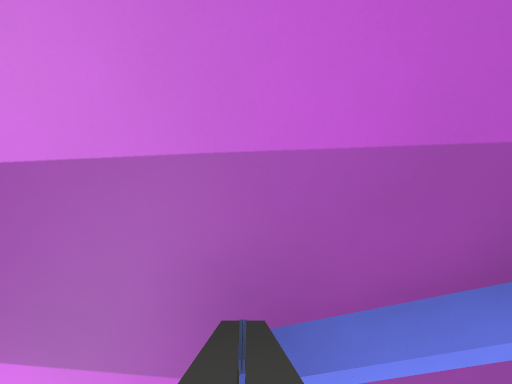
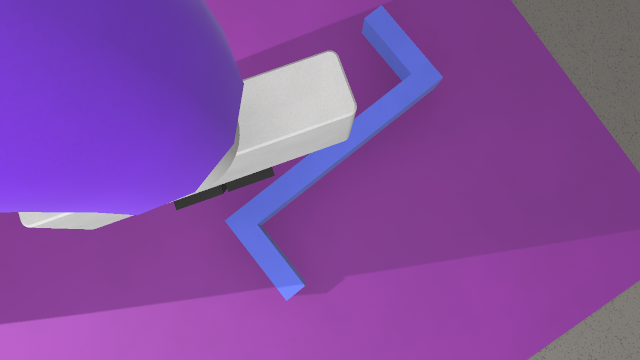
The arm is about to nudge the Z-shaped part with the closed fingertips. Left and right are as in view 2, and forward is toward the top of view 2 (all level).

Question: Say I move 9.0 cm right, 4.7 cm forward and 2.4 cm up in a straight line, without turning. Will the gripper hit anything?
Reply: No
